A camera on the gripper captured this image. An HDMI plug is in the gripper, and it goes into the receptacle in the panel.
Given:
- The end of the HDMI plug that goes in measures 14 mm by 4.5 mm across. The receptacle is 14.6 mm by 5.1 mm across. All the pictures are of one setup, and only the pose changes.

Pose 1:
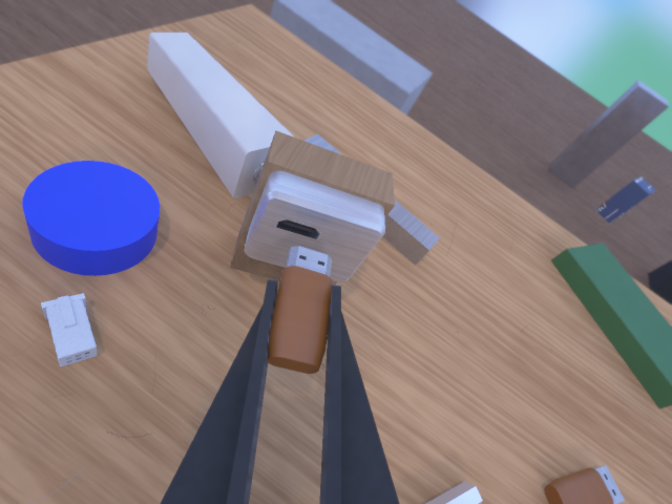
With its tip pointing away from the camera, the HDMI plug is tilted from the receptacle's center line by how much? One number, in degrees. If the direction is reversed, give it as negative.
-2
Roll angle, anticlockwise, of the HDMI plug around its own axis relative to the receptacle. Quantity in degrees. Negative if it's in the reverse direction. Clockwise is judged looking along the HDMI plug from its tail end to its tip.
+1
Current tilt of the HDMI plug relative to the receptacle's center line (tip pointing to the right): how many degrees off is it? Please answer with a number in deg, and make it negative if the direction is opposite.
+3
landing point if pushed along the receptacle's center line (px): (313, 232)

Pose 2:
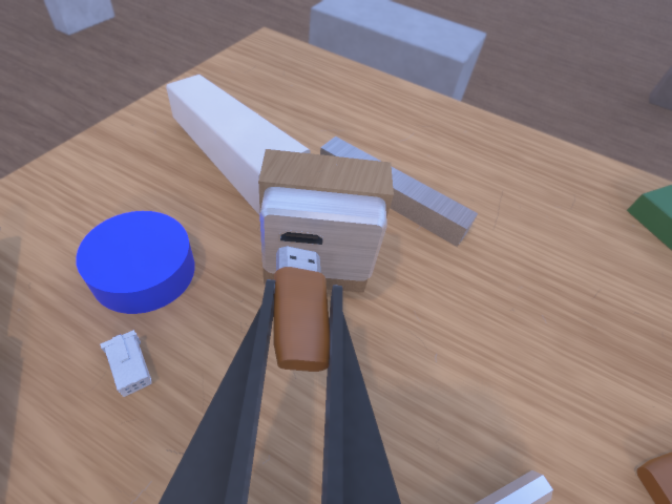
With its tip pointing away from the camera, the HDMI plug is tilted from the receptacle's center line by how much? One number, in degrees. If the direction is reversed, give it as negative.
-1
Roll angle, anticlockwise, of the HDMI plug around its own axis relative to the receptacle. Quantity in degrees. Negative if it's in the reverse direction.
-19
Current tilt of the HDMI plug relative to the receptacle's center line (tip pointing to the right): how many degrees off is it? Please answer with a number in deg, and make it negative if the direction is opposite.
-7
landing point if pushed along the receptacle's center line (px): (301, 231)

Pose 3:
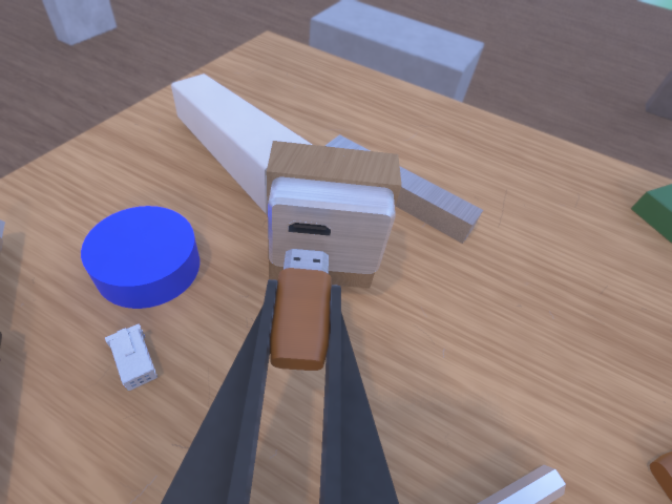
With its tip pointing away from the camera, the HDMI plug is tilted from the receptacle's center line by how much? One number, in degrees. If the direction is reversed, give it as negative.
0
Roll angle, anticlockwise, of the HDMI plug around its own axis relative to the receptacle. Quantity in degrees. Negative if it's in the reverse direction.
0
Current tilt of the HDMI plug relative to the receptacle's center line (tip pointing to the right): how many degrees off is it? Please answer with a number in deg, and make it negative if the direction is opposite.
0
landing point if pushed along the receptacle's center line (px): (309, 228)
